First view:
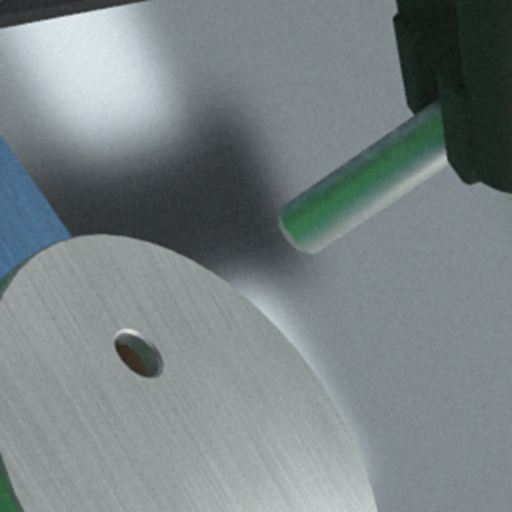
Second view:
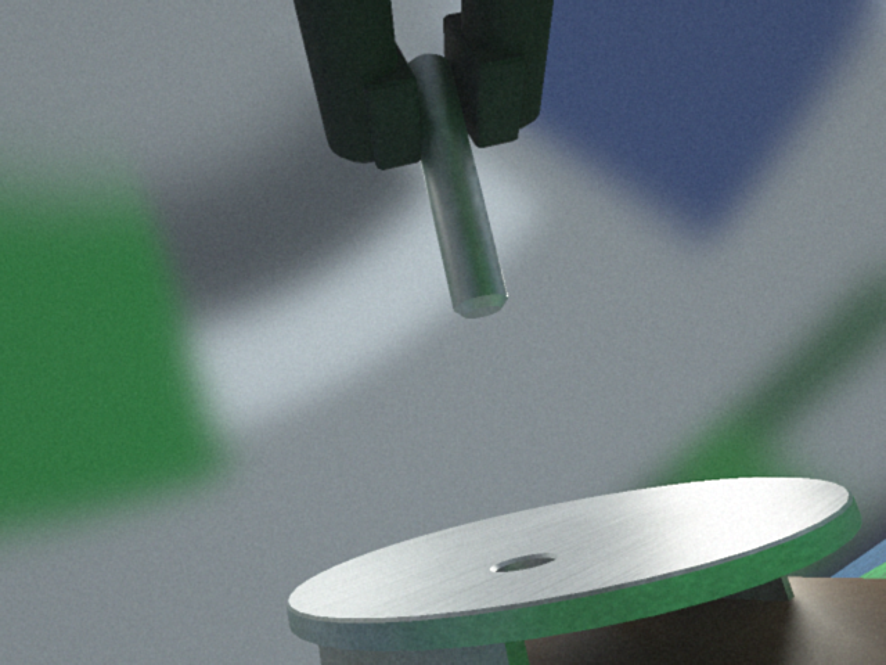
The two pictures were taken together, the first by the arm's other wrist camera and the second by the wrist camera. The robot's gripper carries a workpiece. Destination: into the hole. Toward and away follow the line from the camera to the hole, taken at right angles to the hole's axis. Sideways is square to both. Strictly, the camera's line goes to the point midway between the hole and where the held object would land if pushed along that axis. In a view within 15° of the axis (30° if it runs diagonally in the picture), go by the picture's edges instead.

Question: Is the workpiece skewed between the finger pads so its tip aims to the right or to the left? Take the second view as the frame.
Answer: Left
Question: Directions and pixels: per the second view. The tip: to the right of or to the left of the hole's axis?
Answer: Right
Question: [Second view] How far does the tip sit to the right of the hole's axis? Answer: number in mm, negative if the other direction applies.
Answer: 2.4
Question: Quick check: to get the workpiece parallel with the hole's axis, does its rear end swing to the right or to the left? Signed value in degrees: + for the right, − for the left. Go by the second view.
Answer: -0.2
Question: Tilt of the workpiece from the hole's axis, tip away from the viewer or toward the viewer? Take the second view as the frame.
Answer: Away
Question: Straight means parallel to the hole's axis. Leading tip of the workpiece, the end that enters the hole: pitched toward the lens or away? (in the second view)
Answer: Away
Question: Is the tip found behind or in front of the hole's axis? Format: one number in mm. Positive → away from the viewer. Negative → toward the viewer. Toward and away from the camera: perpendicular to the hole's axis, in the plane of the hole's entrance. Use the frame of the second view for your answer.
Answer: -4.8
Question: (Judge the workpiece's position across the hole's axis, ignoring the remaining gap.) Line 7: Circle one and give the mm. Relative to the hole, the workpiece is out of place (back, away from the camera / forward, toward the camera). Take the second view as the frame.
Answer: Forward, toward the camera, 4.8 mm
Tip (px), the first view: (291, 235)
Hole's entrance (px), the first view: (139, 353)
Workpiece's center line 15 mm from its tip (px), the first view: (367, 183)
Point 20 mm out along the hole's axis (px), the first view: (230, 297)
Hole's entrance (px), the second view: (524, 562)
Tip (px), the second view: (482, 312)
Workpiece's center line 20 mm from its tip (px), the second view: (455, 196)
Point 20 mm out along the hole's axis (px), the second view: (493, 425)
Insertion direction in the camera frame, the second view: [0.20, 0.94, -0.26]
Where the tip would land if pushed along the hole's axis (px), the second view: (542, 565)
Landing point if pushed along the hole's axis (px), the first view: (113, 346)
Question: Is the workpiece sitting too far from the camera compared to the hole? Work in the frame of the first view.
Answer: No
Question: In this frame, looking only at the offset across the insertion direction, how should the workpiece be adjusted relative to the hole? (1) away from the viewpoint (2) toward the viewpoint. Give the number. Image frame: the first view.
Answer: 1
